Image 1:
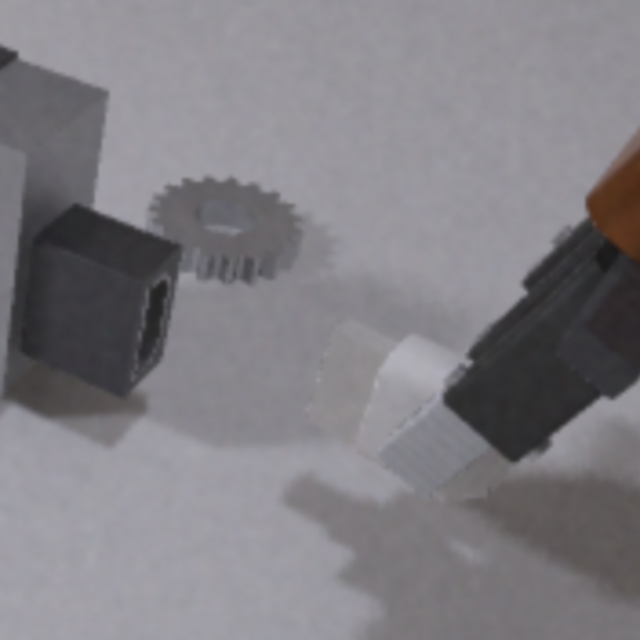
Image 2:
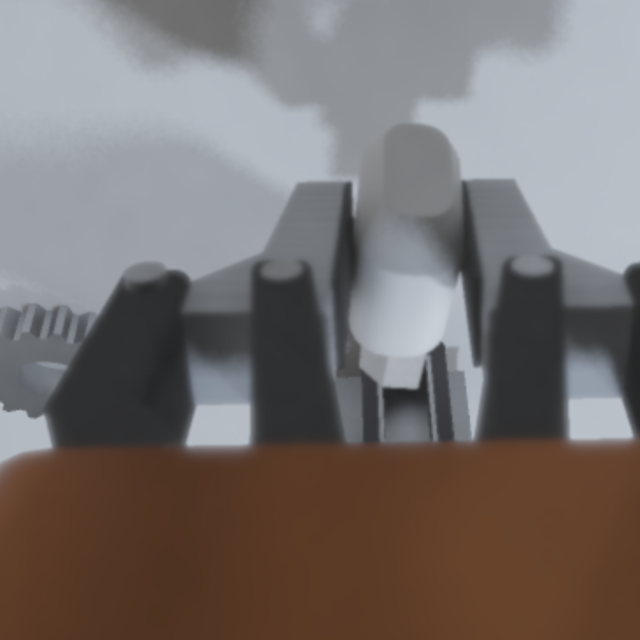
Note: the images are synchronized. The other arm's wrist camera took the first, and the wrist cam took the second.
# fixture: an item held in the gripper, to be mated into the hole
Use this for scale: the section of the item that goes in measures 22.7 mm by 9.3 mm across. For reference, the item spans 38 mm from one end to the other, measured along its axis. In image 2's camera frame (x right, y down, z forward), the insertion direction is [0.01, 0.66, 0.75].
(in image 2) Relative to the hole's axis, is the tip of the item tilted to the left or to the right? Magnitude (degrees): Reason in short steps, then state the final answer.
Tip at (388,327)
30 mm back along its center line: (410,207)
If it were straight, that would be at (382,207)
The difference has a component of 27.9 px to the right
At about 7.12 px/mm, that's 27.9 / 7.12 = 3.9 mm
Its back end leans asin(3.9 / 30) = 7° that way, so its tip points to the left
=> left, 7°

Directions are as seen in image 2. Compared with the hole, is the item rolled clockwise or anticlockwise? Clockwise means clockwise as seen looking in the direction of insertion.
clockwise

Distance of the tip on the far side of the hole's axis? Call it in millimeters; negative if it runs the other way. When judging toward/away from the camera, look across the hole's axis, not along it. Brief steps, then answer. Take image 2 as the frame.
Image 2: tip at (388,327), hole at (406,408)
Image 1: tip at (330,365), hole at (152,323)
Let g be the gap along the axis, d the offset away from image 2's camera, and s the offset to the right in image 2
s ≈ -2.9 mm
In image 2 it looks 13.2 mm out along the axis: 0.48 g + 0.88 d + 0.01 s = 13.2
In image 1 it looks 35.3 mm out along the axis: 0.95 g + 0.19 d - 0.25 s = 35.3
Solving: g = 37.5 mm, d = -5.4 mm
=> -5.4
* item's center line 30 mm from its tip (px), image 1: (468,436)
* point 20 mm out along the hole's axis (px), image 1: (238,360)
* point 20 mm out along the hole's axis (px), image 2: (405,355)
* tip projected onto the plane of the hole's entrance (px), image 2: (393,433)
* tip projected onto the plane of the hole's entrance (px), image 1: (163,296)

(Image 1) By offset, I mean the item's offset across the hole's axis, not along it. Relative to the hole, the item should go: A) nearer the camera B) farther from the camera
B

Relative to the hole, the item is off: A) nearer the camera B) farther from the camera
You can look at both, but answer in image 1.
A
